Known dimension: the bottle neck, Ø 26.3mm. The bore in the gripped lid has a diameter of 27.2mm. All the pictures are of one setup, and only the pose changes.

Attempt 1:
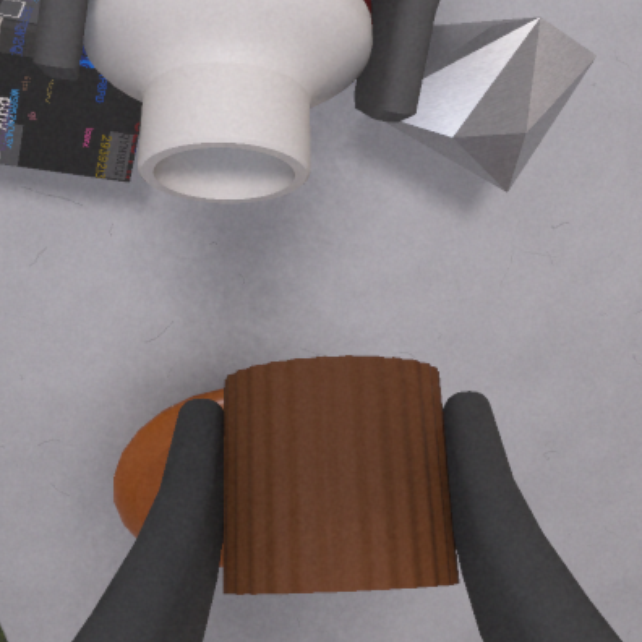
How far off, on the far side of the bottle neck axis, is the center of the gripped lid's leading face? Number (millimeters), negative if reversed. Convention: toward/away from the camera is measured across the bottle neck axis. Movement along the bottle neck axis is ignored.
5

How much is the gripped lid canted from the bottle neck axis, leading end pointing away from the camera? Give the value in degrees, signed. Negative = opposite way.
2
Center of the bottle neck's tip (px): (224, 175)
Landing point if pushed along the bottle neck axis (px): (328, 187)

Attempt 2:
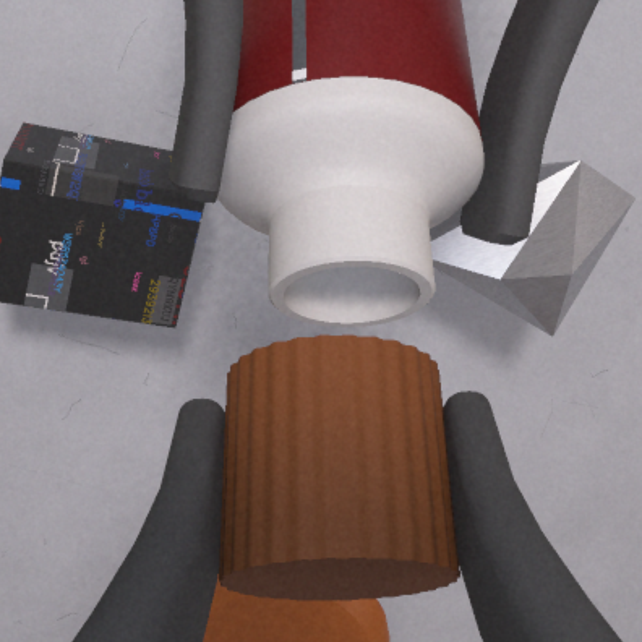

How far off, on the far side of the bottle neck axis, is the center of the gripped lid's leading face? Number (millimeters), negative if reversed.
-2

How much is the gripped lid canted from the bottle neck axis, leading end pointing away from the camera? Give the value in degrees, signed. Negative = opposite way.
1
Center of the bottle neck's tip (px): (351, 296)
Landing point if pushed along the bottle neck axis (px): (330, 291)

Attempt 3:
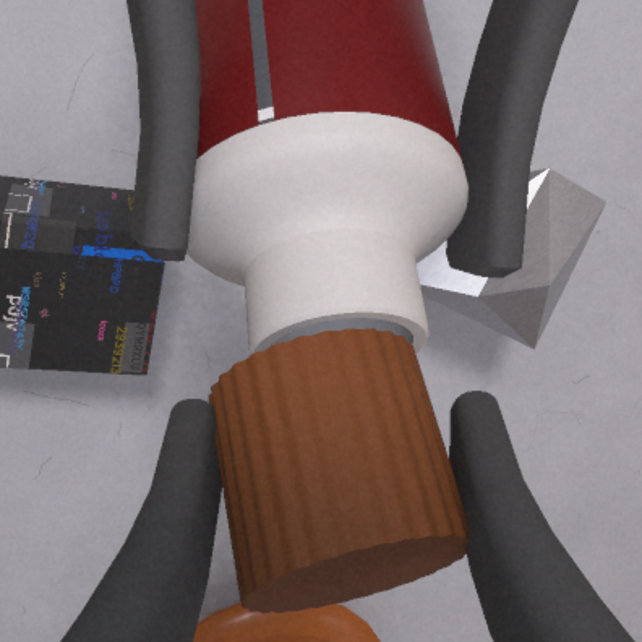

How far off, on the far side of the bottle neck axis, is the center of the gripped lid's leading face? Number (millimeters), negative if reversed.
4

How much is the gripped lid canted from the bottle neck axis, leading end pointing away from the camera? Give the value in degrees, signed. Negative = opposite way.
2
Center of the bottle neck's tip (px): (339, 349)
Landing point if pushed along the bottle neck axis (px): (311, 362)

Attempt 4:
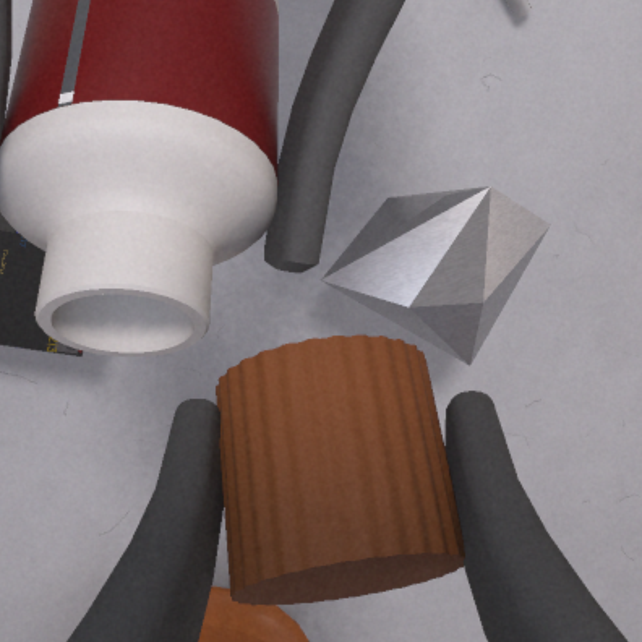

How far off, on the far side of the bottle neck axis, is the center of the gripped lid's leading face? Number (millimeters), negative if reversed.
-4

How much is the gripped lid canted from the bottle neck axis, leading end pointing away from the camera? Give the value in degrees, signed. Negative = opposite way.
-1
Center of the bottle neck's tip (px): (123, 325)
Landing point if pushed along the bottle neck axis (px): (320, 318)

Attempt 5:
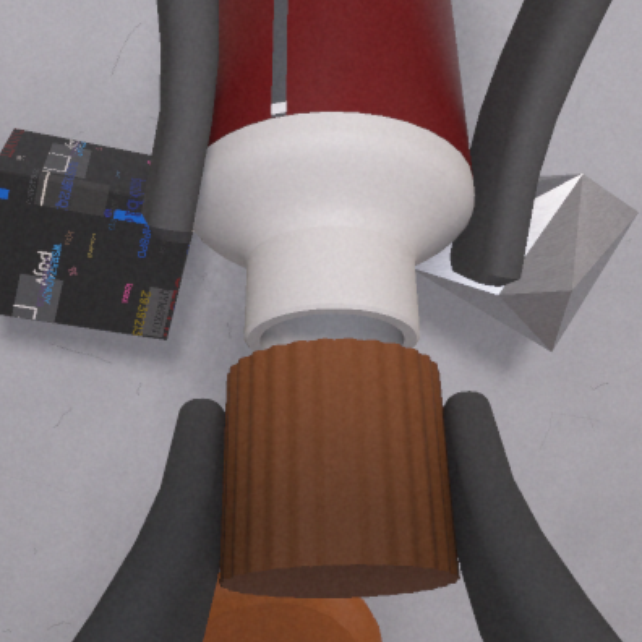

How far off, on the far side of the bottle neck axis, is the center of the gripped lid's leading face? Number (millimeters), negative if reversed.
0

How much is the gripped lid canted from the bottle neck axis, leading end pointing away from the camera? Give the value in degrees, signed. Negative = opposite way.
0
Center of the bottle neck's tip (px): (332, 341)
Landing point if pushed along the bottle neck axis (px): (332, 342)
